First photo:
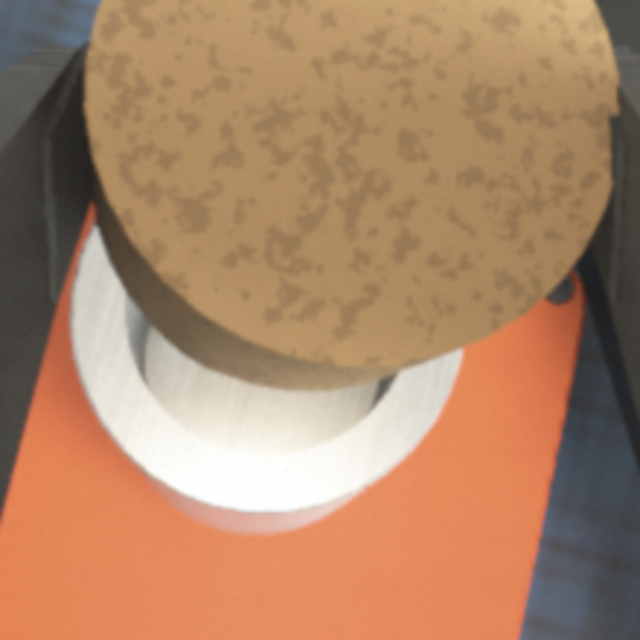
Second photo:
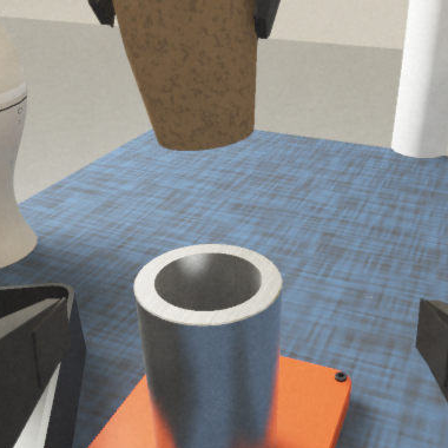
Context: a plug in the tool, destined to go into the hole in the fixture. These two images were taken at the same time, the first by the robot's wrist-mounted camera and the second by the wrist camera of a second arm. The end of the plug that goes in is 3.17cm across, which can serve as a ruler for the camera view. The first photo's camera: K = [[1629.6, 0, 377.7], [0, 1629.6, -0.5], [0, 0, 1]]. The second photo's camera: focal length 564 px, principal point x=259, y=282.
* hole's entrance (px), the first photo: x=270, y=306
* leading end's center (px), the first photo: x=268, y=233
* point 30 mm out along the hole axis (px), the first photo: x=277, y=255
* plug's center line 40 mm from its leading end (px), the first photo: x=348, y=109
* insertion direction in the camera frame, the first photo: [-0.08, 0.34, 0.94]
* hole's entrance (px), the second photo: x=208, y=279
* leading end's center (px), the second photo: x=205, y=133
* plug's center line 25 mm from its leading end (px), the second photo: x=189, y=30
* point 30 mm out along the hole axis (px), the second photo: x=203, y=187
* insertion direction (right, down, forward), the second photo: [-0.01, 0.84, 0.55]
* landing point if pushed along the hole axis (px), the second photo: x=212, y=278
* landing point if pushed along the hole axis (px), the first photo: x=260, y=313
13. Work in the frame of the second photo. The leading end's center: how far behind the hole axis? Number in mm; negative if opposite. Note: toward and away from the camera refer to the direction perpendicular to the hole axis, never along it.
0.6
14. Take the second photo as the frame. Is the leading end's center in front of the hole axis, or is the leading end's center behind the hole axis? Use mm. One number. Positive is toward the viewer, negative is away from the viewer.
-0.6
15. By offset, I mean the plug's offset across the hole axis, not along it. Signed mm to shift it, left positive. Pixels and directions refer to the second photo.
1.3 mm
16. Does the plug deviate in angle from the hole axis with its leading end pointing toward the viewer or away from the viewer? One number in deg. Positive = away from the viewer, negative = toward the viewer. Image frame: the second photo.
-1
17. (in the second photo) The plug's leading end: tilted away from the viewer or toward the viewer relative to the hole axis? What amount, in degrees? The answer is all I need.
toward, 1 degree
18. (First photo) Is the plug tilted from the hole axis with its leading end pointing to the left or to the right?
left
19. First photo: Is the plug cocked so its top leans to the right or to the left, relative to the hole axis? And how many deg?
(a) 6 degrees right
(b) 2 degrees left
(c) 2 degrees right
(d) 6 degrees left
a
